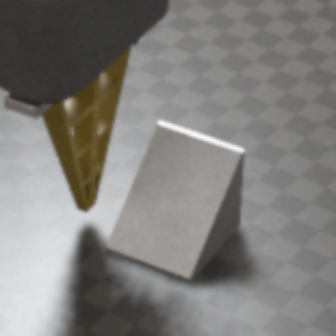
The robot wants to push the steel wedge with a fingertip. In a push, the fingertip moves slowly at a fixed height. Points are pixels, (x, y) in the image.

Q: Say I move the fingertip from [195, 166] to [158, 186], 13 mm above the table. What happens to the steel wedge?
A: It slides, and turns counterclockwise by about 35° (seen from above).
